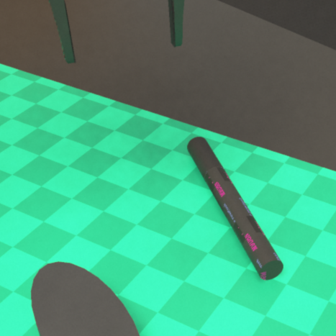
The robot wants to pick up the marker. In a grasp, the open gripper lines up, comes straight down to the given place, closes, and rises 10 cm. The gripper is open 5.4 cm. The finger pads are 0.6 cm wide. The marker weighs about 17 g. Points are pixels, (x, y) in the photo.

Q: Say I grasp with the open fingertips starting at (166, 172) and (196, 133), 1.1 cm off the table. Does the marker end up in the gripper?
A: No
